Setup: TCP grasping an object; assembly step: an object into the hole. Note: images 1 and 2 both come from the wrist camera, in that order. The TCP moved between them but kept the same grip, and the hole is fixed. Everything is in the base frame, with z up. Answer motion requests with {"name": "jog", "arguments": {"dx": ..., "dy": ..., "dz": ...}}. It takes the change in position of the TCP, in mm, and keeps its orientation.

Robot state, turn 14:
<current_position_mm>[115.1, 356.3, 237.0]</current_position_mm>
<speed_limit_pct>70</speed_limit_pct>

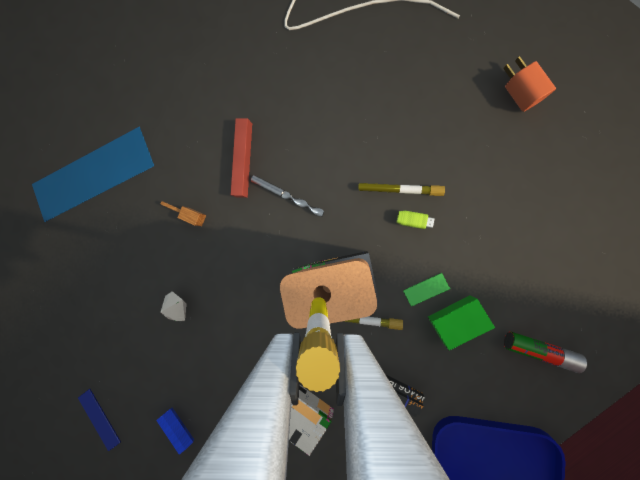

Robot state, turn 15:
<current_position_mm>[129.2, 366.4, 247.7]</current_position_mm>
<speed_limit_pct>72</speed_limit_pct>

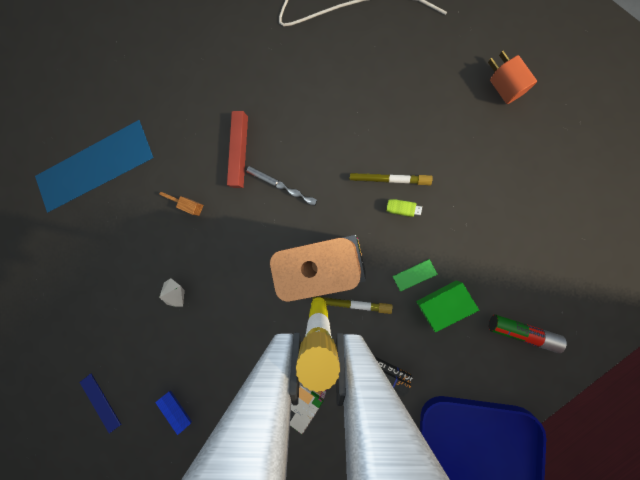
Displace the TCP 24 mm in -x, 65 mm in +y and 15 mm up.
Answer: {"name": "jog", "arguments": {"dx": -24.0, "dy": 65.0, "dz": 15.0}}

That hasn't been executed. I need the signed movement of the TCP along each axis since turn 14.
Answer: [14.1, 10.1, 10.7]
